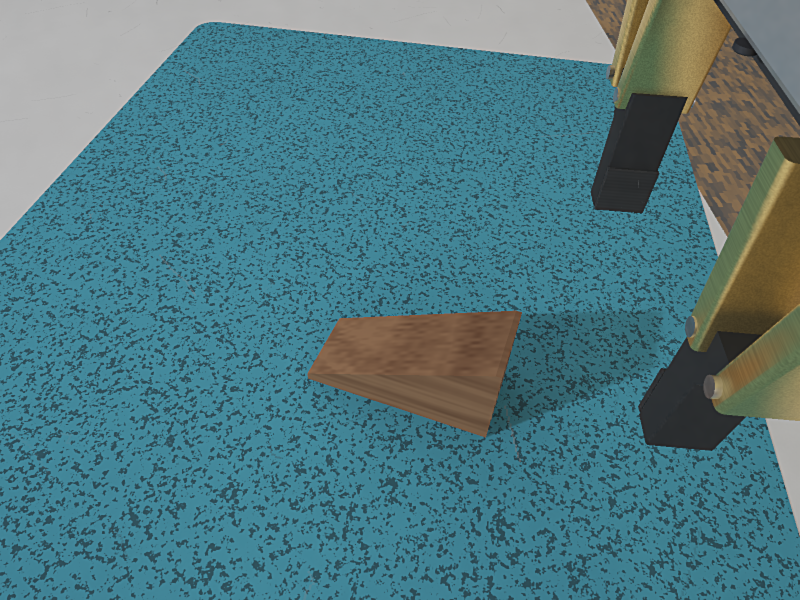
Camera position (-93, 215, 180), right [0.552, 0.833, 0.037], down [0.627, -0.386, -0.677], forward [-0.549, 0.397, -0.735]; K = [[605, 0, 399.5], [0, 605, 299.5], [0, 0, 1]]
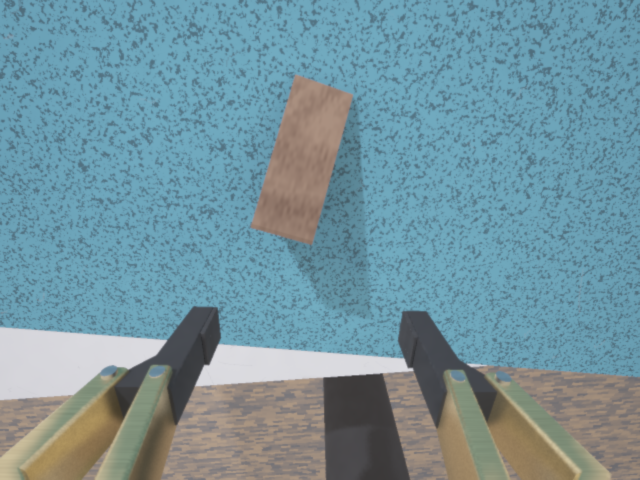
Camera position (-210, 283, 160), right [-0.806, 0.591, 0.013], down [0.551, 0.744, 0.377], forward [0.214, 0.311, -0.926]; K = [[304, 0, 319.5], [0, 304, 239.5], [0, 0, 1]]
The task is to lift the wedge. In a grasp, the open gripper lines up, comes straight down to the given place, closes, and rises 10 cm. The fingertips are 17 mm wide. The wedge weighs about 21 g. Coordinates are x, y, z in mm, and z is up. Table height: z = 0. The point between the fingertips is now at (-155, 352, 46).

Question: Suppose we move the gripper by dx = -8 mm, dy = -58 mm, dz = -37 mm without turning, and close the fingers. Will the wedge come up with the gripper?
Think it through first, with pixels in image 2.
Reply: Open fingertips: (172, 192) and (335, 196)
Their height above the table: 9 mm
Way in: clear.
The fingers overlap it by 25 mm from their tips.
Width at the pads: 33 mm
Once gripped, the pads press on it head-on.
Weight: about 21 g
Center of mass: (298, 175), 12 mm horizontally from the middle of where it's gripped
The pads can hold that.
Answer: Yes
